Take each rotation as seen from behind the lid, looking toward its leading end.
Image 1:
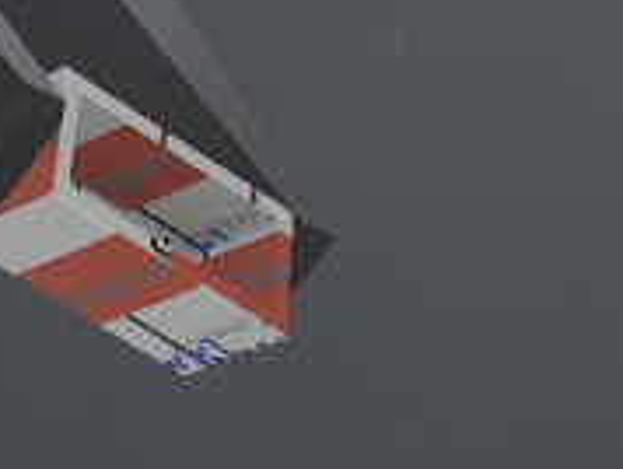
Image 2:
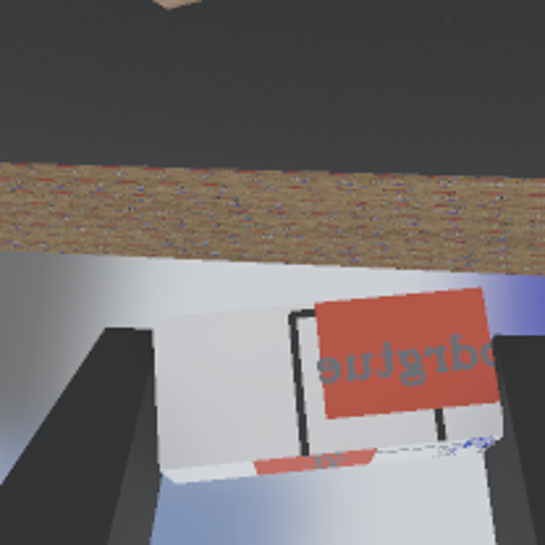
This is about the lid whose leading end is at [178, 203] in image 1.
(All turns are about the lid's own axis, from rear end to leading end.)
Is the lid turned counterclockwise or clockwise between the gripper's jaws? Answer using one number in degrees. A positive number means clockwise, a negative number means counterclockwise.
-7
